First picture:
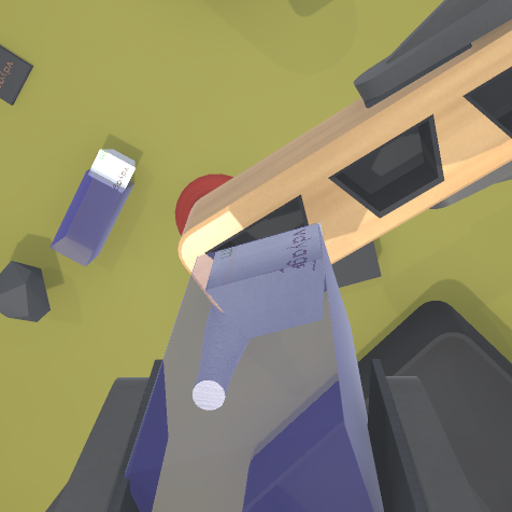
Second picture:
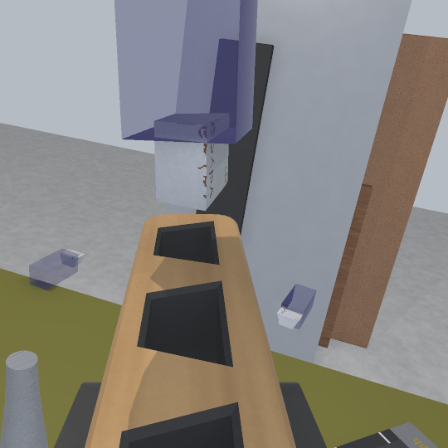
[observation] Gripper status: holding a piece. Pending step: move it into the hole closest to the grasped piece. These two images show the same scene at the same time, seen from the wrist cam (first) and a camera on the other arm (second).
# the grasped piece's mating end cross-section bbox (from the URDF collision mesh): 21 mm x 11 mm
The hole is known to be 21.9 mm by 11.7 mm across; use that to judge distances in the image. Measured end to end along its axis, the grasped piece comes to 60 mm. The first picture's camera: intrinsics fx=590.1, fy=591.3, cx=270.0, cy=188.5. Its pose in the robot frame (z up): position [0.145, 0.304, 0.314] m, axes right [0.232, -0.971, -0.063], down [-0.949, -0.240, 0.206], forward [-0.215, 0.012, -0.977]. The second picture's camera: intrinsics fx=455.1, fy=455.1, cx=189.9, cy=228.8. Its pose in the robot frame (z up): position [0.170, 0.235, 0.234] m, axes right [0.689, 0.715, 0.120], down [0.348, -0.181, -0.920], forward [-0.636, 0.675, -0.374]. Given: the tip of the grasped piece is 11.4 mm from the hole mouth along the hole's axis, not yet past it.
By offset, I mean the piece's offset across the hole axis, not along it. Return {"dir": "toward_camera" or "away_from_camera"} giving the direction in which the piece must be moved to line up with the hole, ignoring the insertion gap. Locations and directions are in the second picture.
{"dir": "away_from_camera"}
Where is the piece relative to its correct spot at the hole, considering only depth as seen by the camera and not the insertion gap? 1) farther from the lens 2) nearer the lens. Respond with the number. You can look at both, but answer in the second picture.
2
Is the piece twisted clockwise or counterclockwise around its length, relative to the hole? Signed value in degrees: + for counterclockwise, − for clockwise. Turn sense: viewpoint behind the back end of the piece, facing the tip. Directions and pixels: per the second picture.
-15
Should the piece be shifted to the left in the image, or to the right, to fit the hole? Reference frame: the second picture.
It should be shifted to the left.
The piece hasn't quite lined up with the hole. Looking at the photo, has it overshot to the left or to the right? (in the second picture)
It has overshot to the right.
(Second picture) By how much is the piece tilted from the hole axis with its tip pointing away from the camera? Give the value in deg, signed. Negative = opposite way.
-2
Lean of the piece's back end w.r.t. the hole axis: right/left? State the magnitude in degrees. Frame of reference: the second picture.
0°
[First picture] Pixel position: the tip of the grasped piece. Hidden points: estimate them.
(276, 261)
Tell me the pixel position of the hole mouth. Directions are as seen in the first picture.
(269, 249)
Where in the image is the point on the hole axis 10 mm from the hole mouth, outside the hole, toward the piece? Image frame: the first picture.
(269, 269)
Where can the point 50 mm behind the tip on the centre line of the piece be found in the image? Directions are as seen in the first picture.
(268, 455)
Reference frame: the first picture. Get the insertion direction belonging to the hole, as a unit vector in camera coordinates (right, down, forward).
[0.00, -0.31, 0.95]
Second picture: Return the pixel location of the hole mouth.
(186, 240)
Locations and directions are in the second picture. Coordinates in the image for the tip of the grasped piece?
(192, 194)
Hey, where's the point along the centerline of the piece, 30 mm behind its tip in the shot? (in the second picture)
(191, 38)
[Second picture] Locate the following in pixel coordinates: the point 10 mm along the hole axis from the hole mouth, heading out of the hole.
(185, 197)
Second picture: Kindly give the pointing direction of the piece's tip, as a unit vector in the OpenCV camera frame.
[0.00, 0.94, 0.34]
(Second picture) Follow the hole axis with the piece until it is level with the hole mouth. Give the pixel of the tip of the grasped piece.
(191, 245)
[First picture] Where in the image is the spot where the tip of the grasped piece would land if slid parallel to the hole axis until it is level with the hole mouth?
(275, 238)
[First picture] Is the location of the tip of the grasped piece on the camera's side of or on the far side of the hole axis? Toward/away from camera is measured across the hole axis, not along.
camera's side
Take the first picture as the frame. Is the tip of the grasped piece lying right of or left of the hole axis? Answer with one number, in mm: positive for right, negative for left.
1
